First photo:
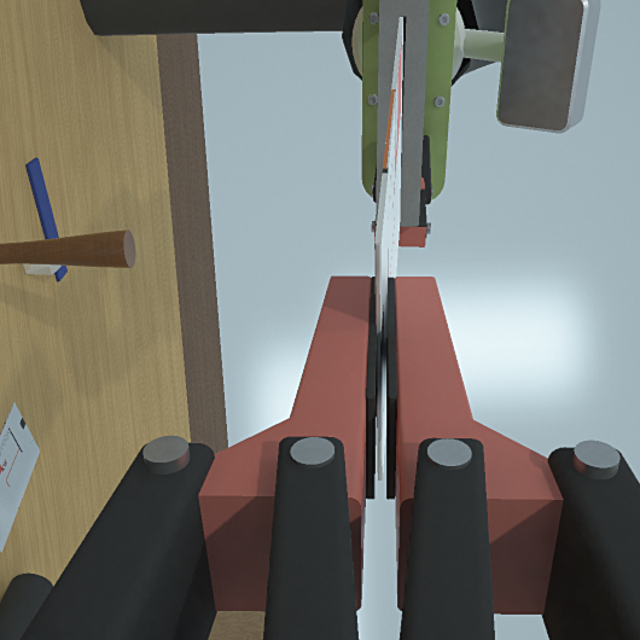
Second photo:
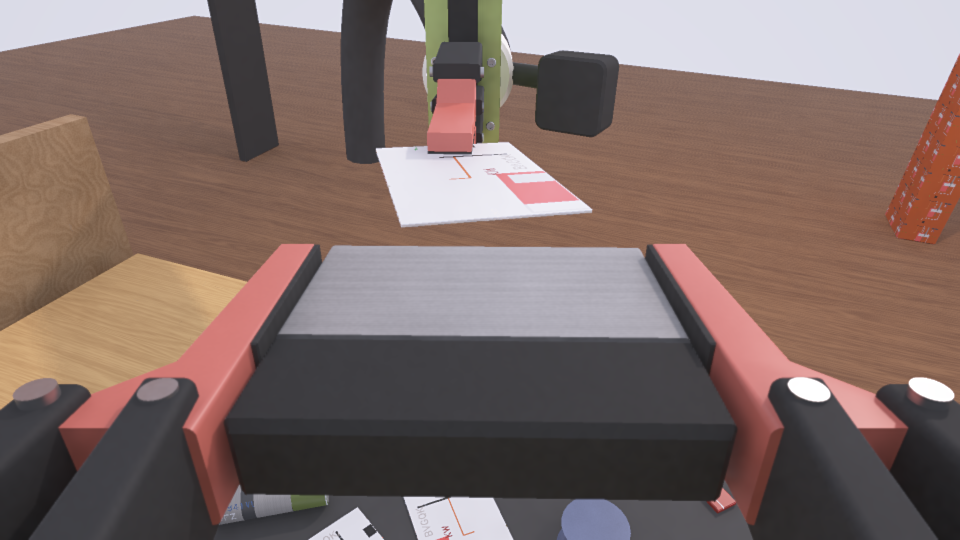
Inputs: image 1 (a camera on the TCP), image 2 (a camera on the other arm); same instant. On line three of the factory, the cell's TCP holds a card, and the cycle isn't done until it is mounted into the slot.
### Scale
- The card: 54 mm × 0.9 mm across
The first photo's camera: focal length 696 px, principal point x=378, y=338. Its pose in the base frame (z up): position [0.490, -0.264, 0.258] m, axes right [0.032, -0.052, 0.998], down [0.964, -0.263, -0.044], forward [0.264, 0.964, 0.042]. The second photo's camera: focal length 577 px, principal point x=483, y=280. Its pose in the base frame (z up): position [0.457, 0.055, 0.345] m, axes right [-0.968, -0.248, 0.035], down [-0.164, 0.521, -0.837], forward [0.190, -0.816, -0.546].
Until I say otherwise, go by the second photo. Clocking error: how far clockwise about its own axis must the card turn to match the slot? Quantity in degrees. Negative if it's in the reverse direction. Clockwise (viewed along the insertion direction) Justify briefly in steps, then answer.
Across its leading end, its midline runs from x=406, y=225 to x=587, y=211
Matched to the slot, that would run from x=406, y=226 to x=588, y=210
So it's rolled about 1° counterclockwise
Final answer: 1
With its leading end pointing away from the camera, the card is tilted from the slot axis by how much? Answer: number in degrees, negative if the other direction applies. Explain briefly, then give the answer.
Leading end at x=500, y=218
50 mm back along its center line: x=462, y=170
If it were straight, that would be at x=499, y=167
The difference has a component of 1.7 px away from the camera
At about 2.8 px/mm, that's 1.7 / 2.8 = 0.6 mm
Its rear end leans asin(0.6 / 50) = 1° that way, so its leading end points towards the camera
Final answer: -1
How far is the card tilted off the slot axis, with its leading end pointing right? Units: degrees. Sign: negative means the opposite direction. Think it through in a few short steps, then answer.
Leading end at x=500, y=218
50 mm back along its center line: x=462, y=170
If it were straight, that would be at x=499, y=167
The difference has a component of 37.0 px left
At about 2.86 px/mm, that's 37.0 / 2.86 = 12.9 mm
Its rear end leans asin(12.9 / 50) = 15° that way, so its leading end points right
Final answer: 15
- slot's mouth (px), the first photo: x=400, y=117
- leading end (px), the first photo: x=399, y=129
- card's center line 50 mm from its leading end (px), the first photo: x=390, y=248
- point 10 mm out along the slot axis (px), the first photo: x=400, y=124
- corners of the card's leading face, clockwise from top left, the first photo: x=399, y=23, x=403, y=23, x=400, y=216, x=396, y=216
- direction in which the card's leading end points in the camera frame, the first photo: [0.06, -0.69, 0.72]
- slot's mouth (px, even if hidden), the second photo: x=485, y=275
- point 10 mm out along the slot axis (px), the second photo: x=485, y=256
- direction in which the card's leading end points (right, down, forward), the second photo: [0.24, 0.43, -0.87]
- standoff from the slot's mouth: 34.2 mm
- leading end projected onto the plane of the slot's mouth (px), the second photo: x=501, y=274
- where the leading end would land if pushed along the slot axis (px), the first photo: x=401, y=104
